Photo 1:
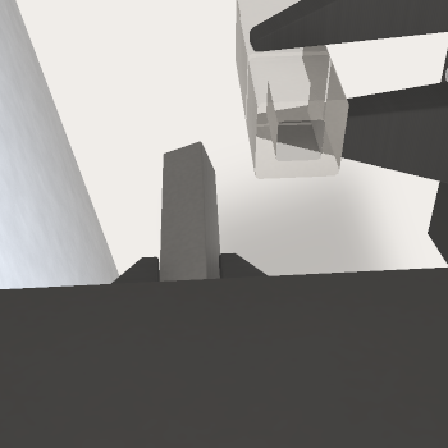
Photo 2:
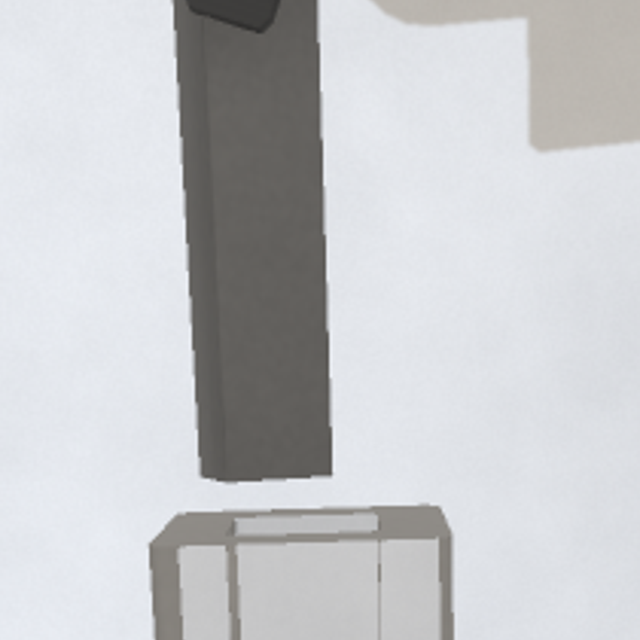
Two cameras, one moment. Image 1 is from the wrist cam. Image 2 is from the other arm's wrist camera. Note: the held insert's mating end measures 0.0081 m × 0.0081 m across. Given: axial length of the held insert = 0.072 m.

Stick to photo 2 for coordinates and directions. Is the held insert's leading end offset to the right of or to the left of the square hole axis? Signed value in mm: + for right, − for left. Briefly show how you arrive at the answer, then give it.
Leading end at (265, 476), square hole at (304, 524)
Gap along the axis ≈ 1.0 mm
Pushed straight in, it lands at (265, 490)
Its miss has a component of 36.9 px left
Scale that way ≈ 14.69 px/mm
Offset = 36.9 / 14.69 = 2.5 mm
Answer: -2.5
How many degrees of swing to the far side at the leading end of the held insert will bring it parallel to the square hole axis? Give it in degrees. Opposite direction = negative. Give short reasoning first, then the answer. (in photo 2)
If it were straight, the held insert would be seen about 85° from end-on
It's seen about 86° from end-on
Its tail end leans 86 - 85 = 1° to the far side, so its leading end points to the near side
Answer: +1
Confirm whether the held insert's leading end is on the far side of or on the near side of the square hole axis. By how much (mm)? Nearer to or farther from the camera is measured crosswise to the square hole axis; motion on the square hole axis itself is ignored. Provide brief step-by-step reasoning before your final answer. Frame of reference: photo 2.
Photo 2: leading end at (265, 476), square hole at (304, 524)
Photo 1: leading end at (189, 163), square hole at (300, 141)
Let g be the gap along the axis, d the offset away from photo 2's camera, and s the offset to the right in photo 2
s ≈ -2.5 mm
In photo 2 it looks 3.6 mm out along the axis: 0.99 g + 0.12 d = 3.6
In photo 1 it looks -22.0 mm across the axis (right is positive): -0.97 d + 0.25 s = -22.0
Solving: g = 1.0 mm, d = 22.0 mm
Answer: far side, 22.0 mm
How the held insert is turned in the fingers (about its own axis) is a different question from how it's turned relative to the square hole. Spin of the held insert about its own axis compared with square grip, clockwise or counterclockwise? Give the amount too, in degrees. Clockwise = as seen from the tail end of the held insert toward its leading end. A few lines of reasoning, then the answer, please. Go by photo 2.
Across its leading end, its midline runs from (212, 479) to (317, 473)
Square in the fingers, that would run from (210, 478) to (319, 474)
So it's rolled about 20° counterclockwise
Answer: counterclockwise, 20°
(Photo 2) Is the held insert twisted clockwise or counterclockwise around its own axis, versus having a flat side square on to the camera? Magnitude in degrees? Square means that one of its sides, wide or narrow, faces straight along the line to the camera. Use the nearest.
counterclockwise, 17°
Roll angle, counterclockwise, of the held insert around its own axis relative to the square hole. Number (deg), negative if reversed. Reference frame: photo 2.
+20
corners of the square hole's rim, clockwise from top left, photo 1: (278, 121), (325, 119), (320, 159), (275, 161)
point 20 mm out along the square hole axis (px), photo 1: (316, 203)
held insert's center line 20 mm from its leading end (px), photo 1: (190, 228)
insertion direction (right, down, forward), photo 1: [-0.06, -0.70, 0.71]
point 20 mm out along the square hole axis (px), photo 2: (292, 169)
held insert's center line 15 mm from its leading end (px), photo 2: (255, 260)
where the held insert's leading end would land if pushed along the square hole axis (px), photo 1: (189, 160)
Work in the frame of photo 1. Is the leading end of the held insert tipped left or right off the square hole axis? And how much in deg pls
right, 1°
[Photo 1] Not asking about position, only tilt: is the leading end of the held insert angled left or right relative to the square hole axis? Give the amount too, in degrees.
right, 1°
